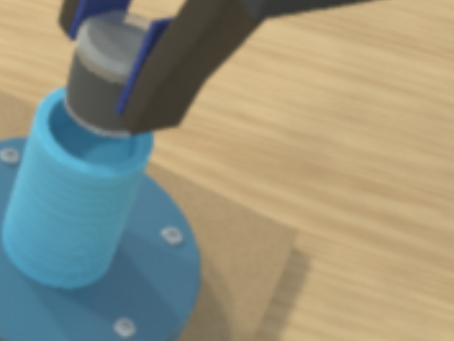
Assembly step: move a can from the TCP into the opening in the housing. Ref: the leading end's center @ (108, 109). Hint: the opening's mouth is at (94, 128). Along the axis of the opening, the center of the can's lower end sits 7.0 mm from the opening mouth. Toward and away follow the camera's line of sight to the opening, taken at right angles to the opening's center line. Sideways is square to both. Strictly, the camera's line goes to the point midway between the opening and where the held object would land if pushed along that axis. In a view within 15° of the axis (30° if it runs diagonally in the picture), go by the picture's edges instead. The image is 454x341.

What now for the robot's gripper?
Swing the can's tail end 3 degrees right and 3 degrees toward the camera, pivoting on its leading end. Move the can 0.002 m left and 0.001 m toward the camera. Then slide it straight in.
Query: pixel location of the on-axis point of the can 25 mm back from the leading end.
(126, 37)
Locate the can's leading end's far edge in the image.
(116, 86)
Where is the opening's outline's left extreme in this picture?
(49, 112)
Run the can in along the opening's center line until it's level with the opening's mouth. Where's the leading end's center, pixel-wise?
(102, 127)
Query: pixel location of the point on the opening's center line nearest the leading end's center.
(100, 110)
